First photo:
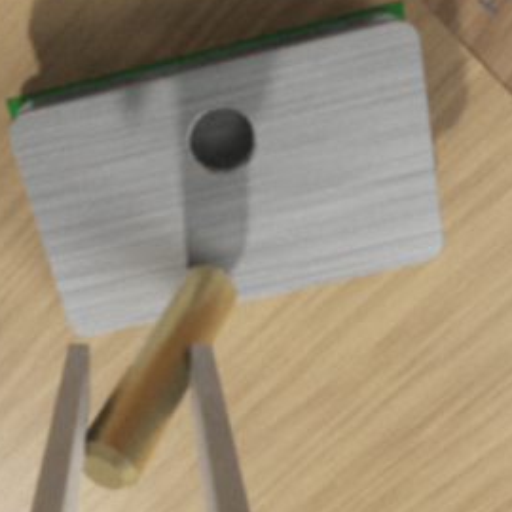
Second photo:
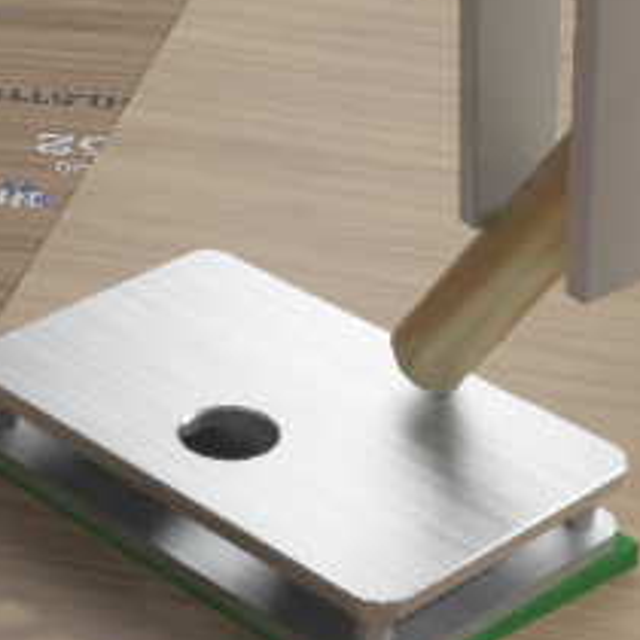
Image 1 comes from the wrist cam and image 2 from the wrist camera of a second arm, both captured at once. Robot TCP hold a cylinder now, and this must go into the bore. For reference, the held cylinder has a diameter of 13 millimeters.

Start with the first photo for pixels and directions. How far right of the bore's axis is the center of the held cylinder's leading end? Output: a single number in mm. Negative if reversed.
-9.6
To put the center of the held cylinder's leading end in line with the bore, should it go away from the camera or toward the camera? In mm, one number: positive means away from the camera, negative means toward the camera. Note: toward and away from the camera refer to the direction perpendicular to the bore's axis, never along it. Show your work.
The first photo: leading end at (213, 282), bore at (222, 141)
The second photo: leading end at (419, 366), bore at (228, 432)
Let g be the gap along the axis, d the offset away from the first photo's camera, and s the offset to the right in the first photo
s ≈ -9.6 mm
In the first photo it looks 29.6 mm out along the axis: 0.27 g + 0.96 d + 0.1 s = 29.6
In the second photo it looks 10.8 mm out along the axis: 0.85 g + 0.39 d + 0.36 s = 10.8
Solving: g = 2.5 mm, d = 31.1 mm
Final answer: -31.1
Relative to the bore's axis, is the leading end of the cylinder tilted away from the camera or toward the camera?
Toward
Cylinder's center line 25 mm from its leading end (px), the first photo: (169, 357)
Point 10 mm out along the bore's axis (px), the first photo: (226, 153)
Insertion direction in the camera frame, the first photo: [0.00, -0.37, 0.93]
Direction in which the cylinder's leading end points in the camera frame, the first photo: [0.43, -0.60, 0.68]
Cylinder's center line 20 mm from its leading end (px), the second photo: (498, 278)
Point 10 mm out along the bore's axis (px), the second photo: (231, 372)
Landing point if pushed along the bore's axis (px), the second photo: (417, 381)
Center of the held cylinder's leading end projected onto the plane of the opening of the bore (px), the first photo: (212, 277)
